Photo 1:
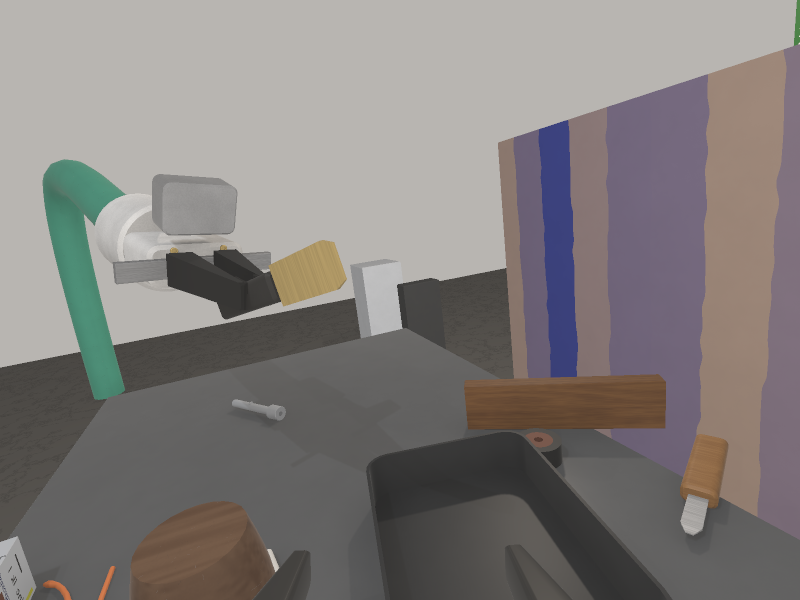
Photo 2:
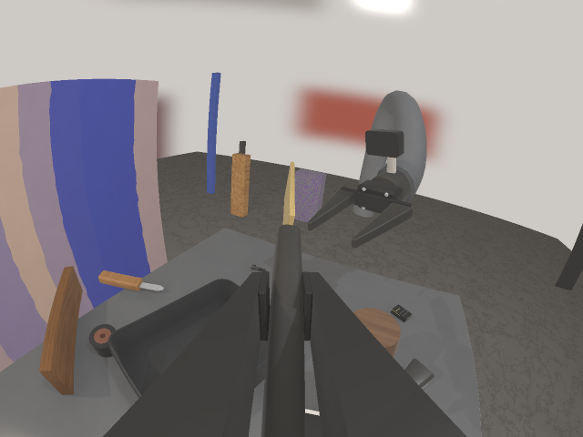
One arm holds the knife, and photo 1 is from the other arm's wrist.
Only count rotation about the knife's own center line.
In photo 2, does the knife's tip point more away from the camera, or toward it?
away
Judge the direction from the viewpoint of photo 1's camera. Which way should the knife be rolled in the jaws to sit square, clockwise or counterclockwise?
clockwise
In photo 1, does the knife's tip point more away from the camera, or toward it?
toward
